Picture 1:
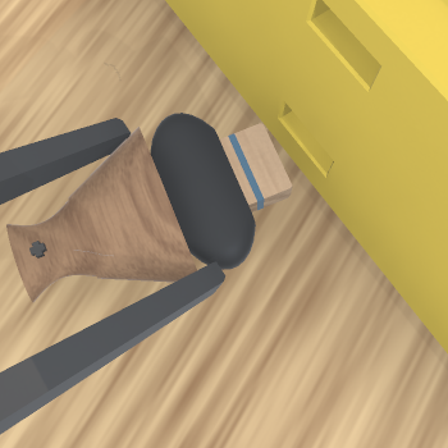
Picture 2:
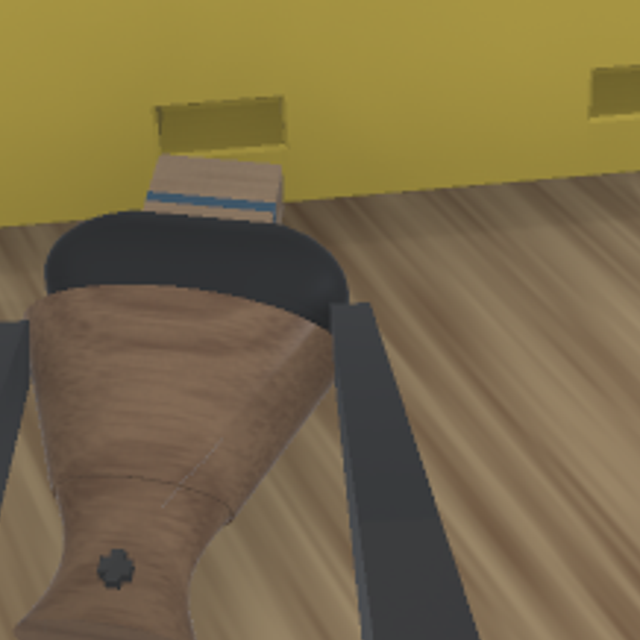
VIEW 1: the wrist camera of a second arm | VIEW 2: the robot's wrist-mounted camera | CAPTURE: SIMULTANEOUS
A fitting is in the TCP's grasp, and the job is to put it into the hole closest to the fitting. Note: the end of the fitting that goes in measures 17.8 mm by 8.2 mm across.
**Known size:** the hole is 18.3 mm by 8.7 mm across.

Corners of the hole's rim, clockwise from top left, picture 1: [284, 102], [331, 160], [324, 174], [279, 118]
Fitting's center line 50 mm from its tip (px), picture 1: [86, 236]
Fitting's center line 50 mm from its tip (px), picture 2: [143, 497]
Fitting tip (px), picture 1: [277, 159]
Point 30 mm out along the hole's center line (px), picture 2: [227, 270]
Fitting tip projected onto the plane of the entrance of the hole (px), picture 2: [221, 145]
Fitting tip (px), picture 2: [222, 178]
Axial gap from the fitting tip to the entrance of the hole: 7.6 mm
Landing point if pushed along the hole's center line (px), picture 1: [302, 143]
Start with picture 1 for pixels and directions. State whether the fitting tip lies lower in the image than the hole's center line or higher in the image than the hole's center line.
Lower
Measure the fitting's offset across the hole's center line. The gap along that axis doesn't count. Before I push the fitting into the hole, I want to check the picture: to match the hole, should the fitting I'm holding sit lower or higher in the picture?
higher
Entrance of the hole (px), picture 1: [304, 138]
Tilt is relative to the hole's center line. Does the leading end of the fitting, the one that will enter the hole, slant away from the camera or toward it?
toward
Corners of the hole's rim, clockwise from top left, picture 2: [155, 109], [281, 98], [284, 146], [161, 157]
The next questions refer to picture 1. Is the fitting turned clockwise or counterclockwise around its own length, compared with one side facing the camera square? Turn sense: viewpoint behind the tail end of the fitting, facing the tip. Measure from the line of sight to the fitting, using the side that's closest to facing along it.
Counterclockwise
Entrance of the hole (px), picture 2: [220, 128]
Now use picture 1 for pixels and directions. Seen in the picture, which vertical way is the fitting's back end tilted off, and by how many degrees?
Up, 10°
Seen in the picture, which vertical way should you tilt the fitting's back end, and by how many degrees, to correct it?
Down, 10°
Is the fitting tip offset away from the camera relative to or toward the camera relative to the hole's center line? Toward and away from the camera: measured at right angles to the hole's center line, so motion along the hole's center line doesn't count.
Away
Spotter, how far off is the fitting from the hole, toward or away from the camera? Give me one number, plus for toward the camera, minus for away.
-3.1 mm
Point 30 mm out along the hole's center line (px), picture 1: [202, 203]
